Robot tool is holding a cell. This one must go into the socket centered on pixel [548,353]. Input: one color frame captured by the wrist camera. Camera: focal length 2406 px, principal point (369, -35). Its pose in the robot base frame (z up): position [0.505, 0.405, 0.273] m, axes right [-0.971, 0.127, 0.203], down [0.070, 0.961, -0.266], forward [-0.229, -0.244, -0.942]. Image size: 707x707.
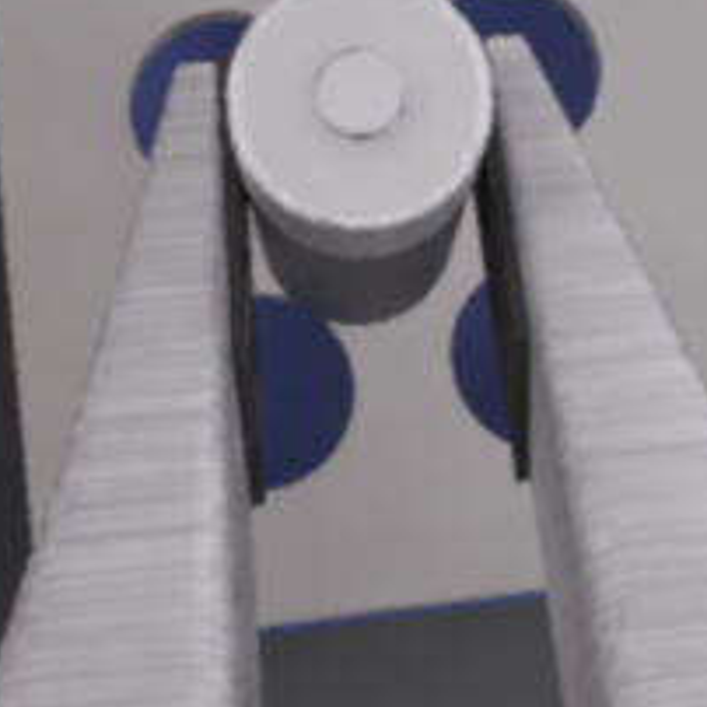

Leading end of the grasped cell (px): (357, 229)
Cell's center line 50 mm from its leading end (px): (359, 96)
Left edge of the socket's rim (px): (450, 353)
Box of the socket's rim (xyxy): [450, 255, 646, 453]
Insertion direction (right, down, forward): [-0.01, 0.25, 0.97]
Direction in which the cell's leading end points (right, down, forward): [-0.01, 0.25, 0.97]
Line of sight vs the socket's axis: 7°
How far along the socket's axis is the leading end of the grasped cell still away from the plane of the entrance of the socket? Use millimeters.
Hard to tell when looking along the axis: about 27 to 49 mm. A look from the side would help.
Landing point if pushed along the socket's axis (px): (355, 284)
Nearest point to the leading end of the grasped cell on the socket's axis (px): (585, 310)
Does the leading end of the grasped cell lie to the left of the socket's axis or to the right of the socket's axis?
Left
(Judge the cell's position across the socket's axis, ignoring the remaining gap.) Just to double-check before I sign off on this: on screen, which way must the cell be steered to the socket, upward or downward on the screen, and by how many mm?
Downward, 6.0 mm
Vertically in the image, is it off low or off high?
High
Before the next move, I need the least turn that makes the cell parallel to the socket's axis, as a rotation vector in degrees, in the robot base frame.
[0, 0, 0]
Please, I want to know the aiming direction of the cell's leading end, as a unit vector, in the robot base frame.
[-0.20, 0.00, -0.98]
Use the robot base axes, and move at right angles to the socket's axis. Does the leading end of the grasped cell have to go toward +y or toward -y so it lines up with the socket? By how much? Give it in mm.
+y, 8.0 mm
